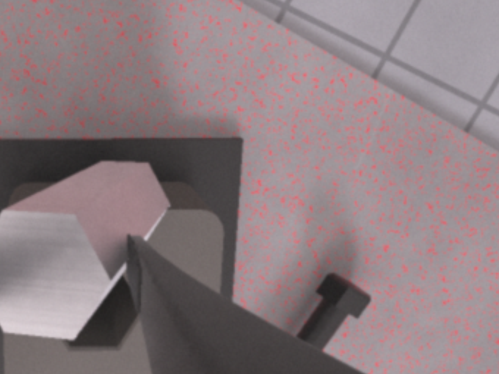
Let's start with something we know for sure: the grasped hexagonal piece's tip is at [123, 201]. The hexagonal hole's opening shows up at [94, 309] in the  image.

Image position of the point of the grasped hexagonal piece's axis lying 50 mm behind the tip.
[86, 233]

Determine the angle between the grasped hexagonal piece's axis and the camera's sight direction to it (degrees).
14 degrees

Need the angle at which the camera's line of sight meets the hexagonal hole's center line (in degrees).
22 degrees

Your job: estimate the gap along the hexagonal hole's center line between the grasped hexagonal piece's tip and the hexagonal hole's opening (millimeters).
4.2 mm

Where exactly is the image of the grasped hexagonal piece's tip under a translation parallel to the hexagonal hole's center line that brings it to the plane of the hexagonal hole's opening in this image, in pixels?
[122, 198]

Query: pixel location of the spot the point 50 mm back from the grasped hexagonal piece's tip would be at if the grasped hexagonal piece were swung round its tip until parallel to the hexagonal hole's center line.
[141, 247]

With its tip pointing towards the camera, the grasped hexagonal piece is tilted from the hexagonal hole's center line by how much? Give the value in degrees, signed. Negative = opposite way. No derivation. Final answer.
-7

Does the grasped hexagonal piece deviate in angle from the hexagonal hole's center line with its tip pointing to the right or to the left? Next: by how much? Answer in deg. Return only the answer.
Right, 15 degrees

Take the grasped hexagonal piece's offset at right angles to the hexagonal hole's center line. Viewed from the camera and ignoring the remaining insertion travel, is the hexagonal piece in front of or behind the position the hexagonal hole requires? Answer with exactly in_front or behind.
in_front

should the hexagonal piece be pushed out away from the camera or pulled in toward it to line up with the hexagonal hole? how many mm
pushed out away from the camera, 35.8 mm

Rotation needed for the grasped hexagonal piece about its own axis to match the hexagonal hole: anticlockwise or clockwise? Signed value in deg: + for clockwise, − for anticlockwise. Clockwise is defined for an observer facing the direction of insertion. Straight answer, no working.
0

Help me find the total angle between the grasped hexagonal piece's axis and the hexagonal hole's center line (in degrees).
16 degrees
